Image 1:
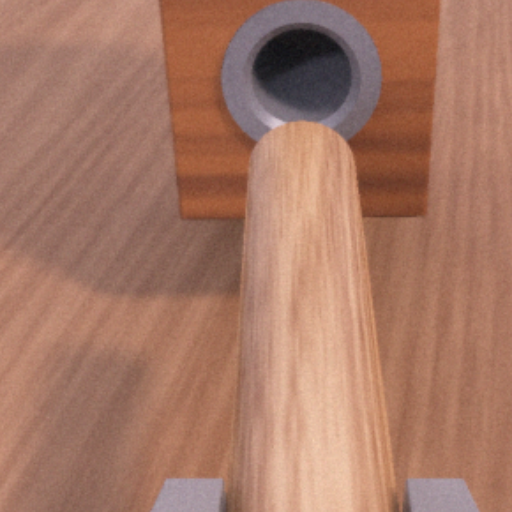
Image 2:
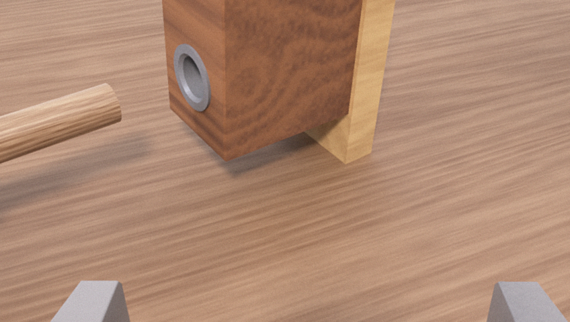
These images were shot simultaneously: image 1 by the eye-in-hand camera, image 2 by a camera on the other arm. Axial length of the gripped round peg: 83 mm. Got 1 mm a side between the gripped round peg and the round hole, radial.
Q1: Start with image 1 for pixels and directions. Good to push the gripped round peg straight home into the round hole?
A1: Yes. It's lined up and straight, so slide it straight in.
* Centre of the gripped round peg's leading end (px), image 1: (301, 170)
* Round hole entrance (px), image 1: (301, 81)
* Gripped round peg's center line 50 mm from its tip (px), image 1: (309, 415)
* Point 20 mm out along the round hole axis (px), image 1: (301, 132)
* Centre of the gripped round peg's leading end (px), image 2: (112, 102)
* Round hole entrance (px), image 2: (190, 78)
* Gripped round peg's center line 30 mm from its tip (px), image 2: (29, 130)
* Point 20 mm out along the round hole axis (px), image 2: (143, 92)
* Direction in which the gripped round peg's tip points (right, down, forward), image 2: [0.80, -0.35, 0.49]
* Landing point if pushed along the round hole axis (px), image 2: (190, 78)
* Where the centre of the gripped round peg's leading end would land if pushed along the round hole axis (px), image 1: (302, 81)

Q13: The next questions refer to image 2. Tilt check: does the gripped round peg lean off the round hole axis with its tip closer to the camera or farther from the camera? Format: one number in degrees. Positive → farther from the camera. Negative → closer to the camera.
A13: 0
